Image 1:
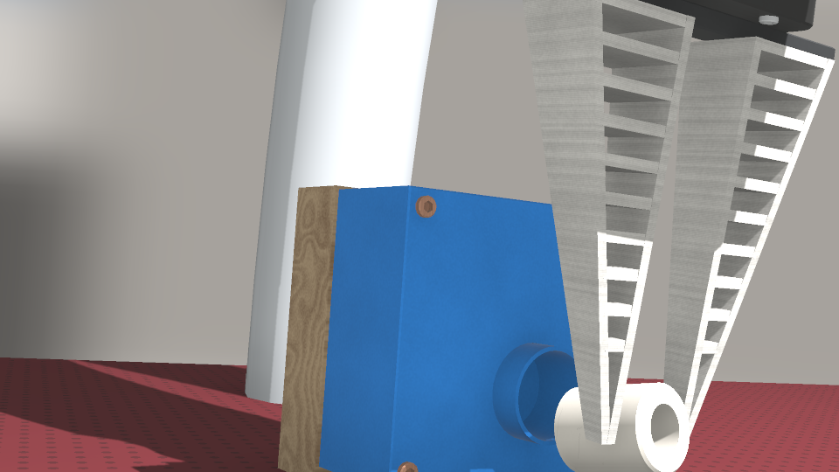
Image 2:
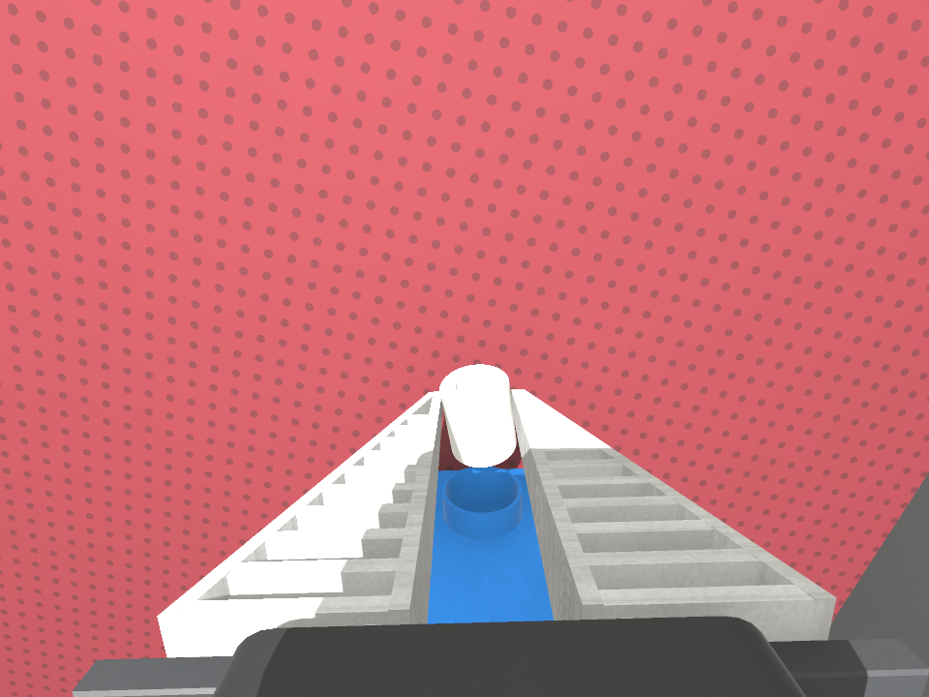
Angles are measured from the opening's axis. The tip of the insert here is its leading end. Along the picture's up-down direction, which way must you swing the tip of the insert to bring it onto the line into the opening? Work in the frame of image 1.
Upward

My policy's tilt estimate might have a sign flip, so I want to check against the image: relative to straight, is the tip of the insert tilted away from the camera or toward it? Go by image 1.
The tip is tilted toward the camera.

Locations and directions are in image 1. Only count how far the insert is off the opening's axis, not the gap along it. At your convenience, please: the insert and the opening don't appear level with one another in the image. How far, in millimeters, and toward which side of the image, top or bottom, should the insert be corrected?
Toward the top, 7.9 mm

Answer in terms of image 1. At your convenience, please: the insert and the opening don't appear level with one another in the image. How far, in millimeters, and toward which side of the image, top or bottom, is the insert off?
Toward the bottom, 7.9 mm
